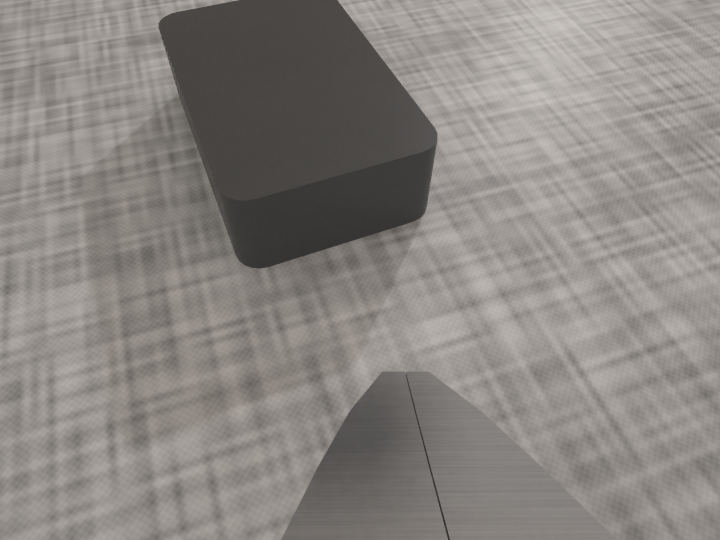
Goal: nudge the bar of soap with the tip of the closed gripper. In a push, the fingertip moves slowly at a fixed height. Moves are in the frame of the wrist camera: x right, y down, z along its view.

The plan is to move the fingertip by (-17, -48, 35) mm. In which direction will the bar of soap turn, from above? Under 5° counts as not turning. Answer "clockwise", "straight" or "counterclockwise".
straight

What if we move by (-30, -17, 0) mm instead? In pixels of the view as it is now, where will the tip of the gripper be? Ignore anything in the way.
(251, 324)

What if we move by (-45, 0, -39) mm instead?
(68, 489)
